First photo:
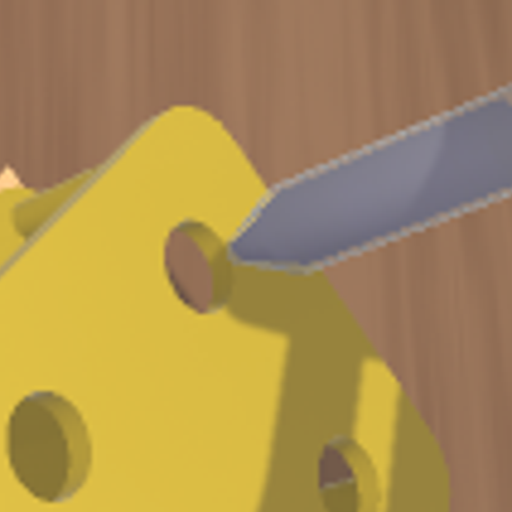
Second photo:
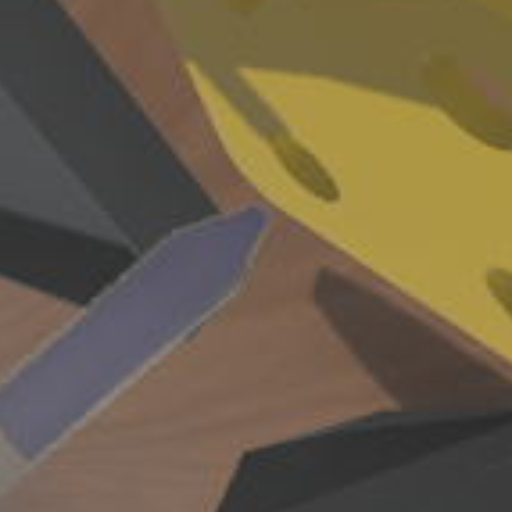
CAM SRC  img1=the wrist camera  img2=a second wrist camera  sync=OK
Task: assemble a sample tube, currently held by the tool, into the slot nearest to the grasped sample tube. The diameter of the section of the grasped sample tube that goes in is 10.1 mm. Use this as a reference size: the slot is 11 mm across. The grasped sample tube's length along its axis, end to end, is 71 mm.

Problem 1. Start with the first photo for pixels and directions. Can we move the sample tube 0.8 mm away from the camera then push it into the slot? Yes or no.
Yes. It's already straight, so go ahead.
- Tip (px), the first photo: [234, 252]
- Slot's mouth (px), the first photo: [199, 266]
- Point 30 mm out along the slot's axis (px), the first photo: [396, 187]
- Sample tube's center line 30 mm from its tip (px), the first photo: [438, 169]
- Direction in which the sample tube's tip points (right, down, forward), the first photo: [-0.74, 0.38, 0.55]
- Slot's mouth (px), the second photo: [303, 167]
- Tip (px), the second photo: [265, 209]
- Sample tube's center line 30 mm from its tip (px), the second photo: [66, 380]
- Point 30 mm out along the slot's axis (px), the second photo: [103, 339]
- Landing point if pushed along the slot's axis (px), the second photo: [308, 171]
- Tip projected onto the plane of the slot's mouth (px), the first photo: [194, 268]
